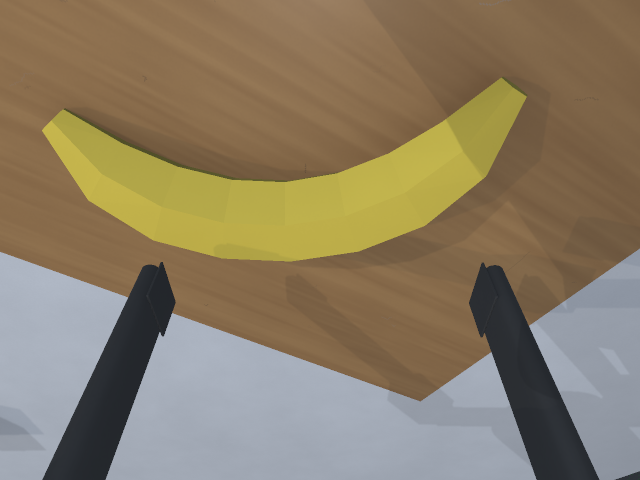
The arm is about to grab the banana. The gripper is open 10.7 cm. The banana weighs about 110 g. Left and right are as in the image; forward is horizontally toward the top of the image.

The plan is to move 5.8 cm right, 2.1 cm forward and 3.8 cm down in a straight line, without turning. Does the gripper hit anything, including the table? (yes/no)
yes
